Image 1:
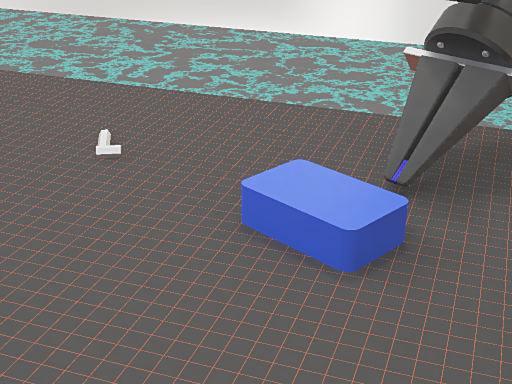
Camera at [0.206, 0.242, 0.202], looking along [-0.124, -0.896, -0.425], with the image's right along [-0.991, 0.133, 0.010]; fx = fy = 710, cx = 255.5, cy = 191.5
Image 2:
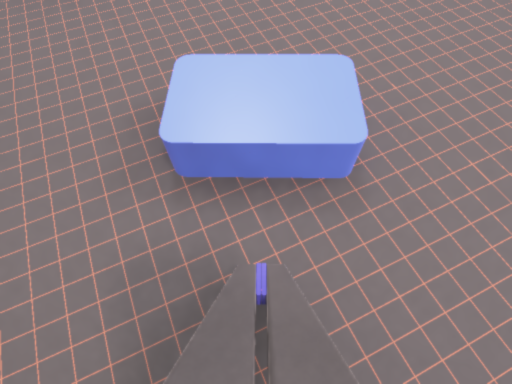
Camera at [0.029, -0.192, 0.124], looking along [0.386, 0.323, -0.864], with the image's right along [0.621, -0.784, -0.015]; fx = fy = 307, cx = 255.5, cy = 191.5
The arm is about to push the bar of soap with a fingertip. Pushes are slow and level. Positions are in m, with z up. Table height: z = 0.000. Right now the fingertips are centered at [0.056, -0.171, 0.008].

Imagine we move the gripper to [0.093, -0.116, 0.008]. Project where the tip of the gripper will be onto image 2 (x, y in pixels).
[218, 139]

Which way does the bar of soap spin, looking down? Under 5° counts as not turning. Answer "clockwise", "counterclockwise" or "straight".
clockwise
